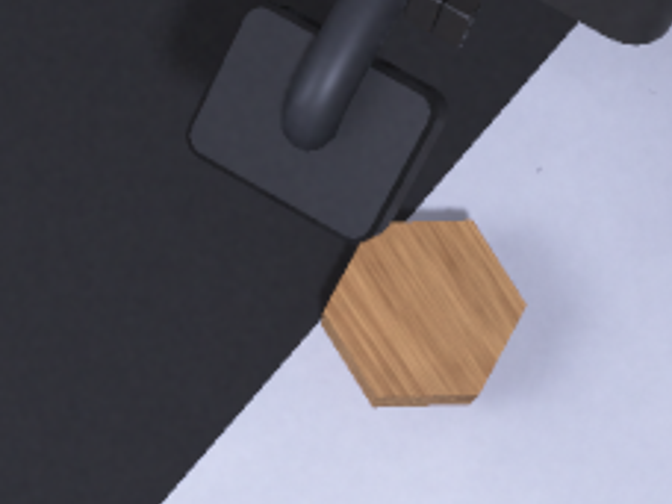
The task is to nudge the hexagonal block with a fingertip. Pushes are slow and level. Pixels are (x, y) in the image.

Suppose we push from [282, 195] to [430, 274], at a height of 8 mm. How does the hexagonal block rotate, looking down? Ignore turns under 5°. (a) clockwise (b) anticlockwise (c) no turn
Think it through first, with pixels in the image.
In the image, it goes mostly right.
The center of mass is at [421, 315].
The push's line passes above the center of mass.
Pushing right, above the center of mass, turns it clockwise.
Answer: a
